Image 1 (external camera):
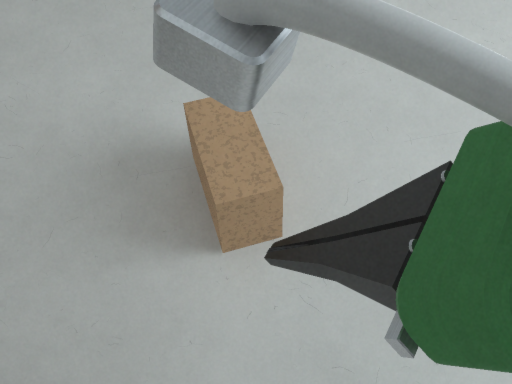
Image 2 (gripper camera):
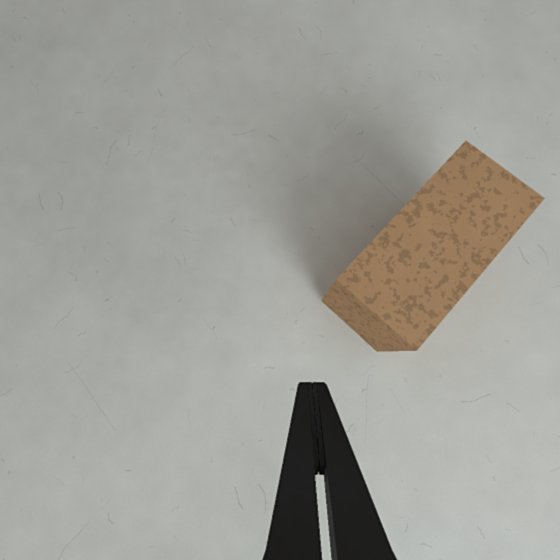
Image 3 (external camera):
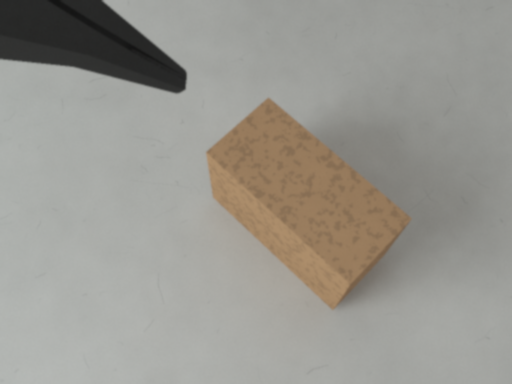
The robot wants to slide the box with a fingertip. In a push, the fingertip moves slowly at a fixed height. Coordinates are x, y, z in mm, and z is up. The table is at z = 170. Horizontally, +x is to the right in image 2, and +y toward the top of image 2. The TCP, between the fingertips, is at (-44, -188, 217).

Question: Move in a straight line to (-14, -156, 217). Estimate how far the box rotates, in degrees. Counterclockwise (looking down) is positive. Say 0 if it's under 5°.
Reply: 0

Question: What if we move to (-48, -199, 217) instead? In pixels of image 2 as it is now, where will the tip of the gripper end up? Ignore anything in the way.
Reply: (300, 417)

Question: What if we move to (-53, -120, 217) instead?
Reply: (286, 215)

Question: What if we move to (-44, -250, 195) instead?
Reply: (310, 545)
